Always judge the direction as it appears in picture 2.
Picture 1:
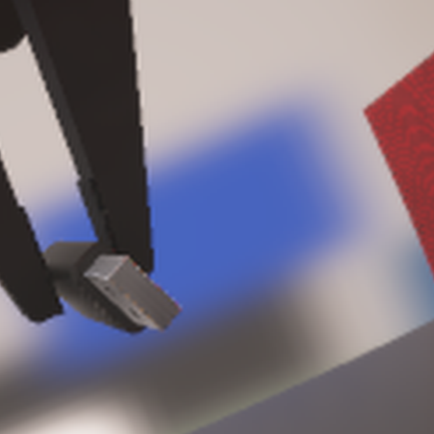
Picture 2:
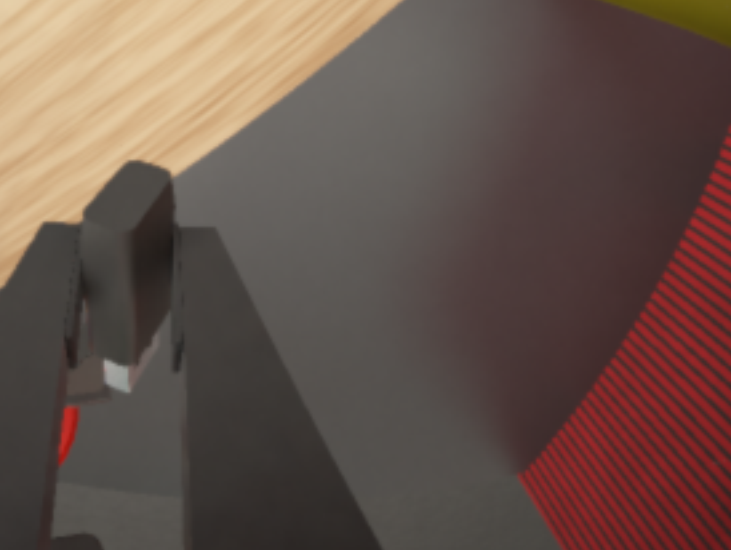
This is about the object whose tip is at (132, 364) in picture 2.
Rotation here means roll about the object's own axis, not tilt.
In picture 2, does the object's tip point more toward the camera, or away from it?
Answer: away
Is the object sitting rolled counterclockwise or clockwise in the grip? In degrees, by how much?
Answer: clockwise, 26°
